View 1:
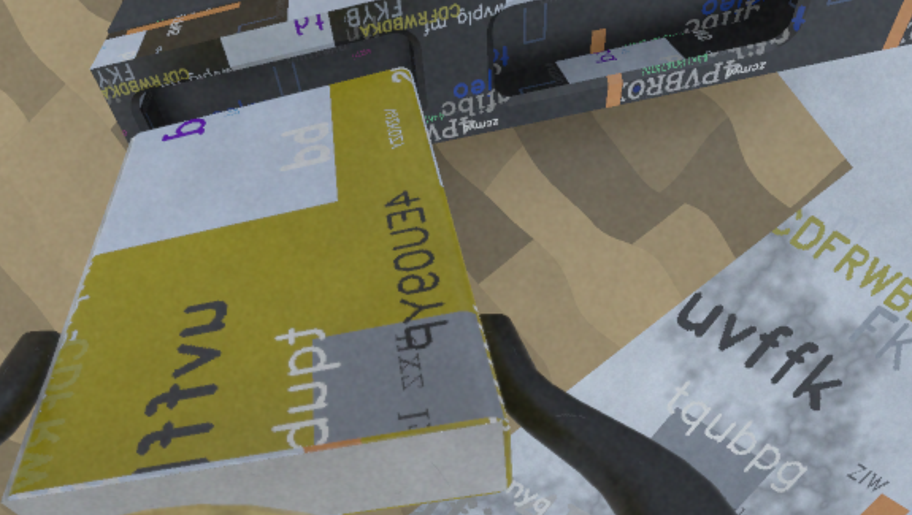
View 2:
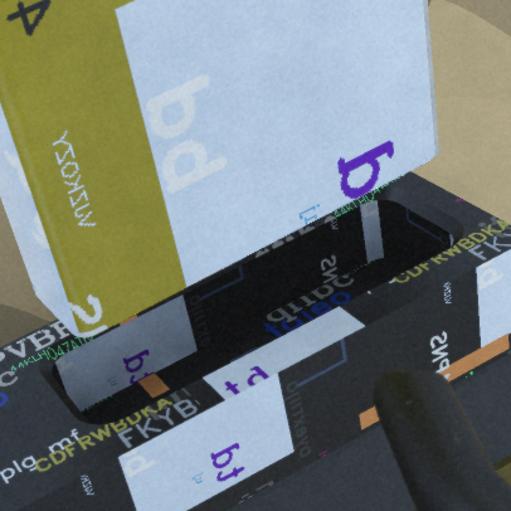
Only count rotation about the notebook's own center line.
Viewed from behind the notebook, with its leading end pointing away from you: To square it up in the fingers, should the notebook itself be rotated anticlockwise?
No
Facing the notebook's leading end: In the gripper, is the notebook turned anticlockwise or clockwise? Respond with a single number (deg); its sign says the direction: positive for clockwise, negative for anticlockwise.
+13
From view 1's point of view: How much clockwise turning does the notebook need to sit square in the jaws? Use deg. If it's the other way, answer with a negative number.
+13
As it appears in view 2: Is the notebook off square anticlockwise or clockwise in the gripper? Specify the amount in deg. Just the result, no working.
Anticlockwise, 13 degrees
